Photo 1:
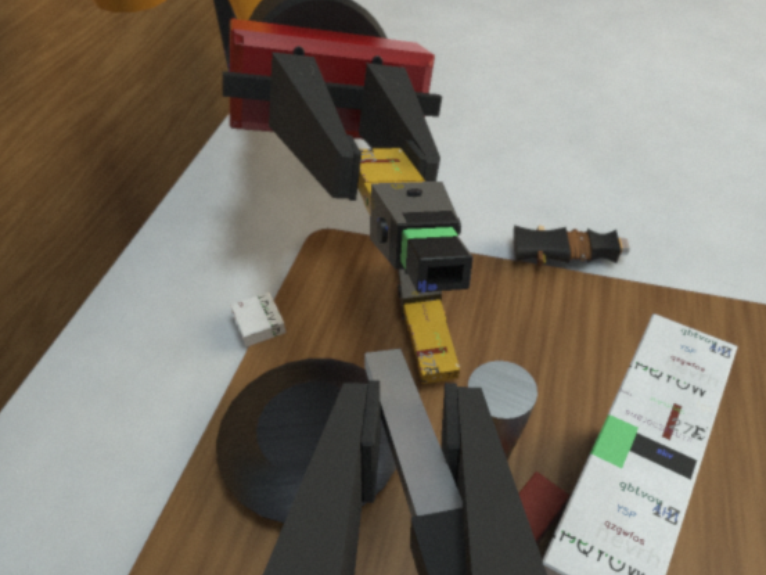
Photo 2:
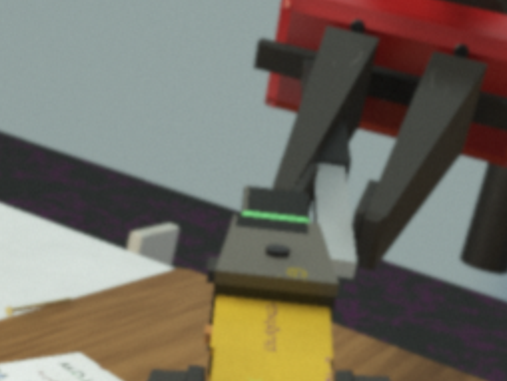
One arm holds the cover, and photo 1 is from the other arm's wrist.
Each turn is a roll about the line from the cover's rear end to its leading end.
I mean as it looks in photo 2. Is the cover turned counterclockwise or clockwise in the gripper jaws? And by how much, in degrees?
clockwise, 6°

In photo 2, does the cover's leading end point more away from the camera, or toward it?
away

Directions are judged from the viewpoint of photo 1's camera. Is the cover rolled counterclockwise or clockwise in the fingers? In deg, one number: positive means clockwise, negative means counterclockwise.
-6

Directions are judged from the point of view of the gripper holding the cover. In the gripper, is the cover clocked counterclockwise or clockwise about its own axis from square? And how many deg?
clockwise, 6°
